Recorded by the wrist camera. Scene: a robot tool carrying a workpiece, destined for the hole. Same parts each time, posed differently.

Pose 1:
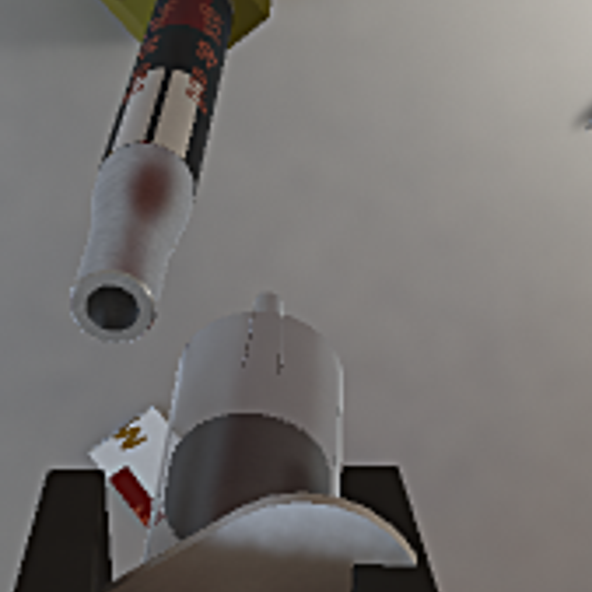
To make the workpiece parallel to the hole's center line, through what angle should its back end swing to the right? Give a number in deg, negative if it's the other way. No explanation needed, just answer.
0
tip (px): (268, 303)
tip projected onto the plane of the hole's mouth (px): (271, 279)
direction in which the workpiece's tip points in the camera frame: [0.09, -0.61, 0.78]

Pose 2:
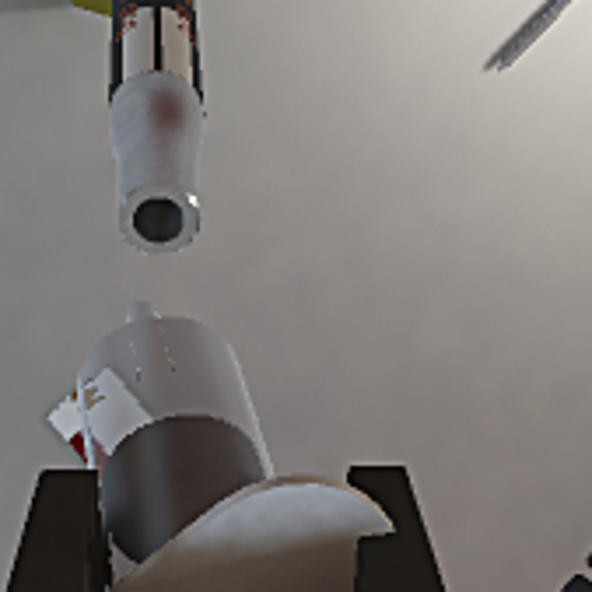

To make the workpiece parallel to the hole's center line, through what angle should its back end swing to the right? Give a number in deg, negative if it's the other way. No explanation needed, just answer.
-7
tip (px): (141, 312)
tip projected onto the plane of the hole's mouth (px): (141, 224)
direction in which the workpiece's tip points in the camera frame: [-0.17, -0.59, 0.79]

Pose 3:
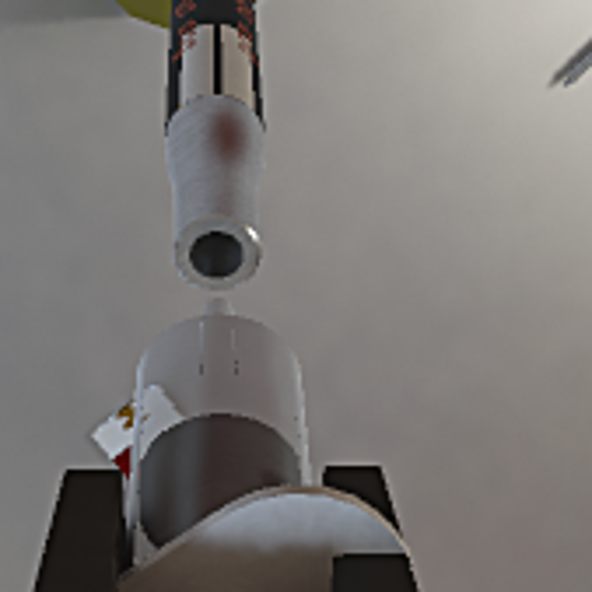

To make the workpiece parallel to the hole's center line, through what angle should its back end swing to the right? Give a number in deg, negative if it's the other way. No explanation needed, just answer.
0
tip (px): (217, 309)
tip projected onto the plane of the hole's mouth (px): (216, 265)
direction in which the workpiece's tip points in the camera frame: [-0.01, -0.60, 0.80]

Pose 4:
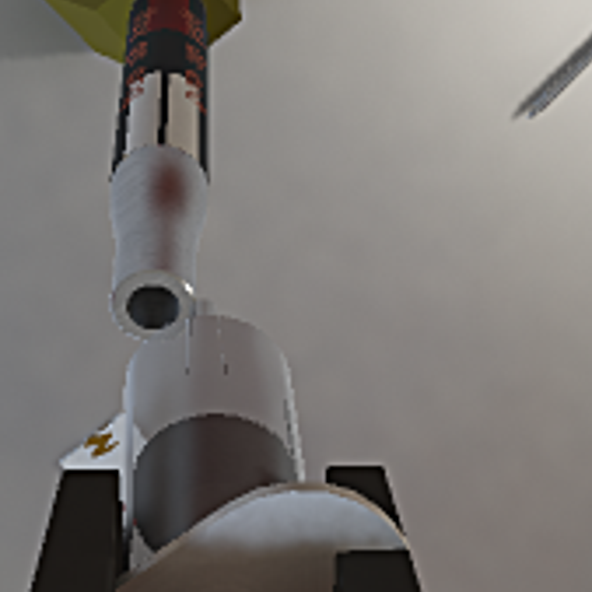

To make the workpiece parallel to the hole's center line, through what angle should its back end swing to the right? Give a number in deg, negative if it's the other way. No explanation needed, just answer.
-2
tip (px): (202, 311)
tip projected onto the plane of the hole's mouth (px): (202, 269)
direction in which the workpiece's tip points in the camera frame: [-0.04, -0.59, 0.80]

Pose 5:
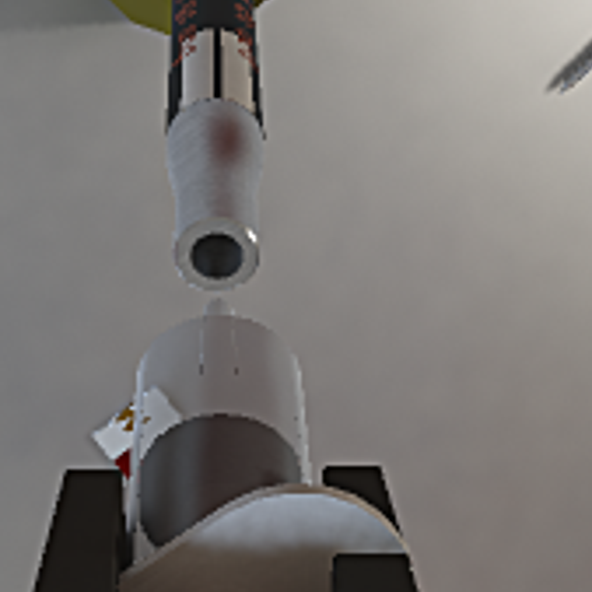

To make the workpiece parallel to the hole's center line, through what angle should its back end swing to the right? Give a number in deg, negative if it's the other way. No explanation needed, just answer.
0
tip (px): (217, 310)
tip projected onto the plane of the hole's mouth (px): (216, 256)
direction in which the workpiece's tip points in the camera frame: [-0.01, -0.60, 0.80]
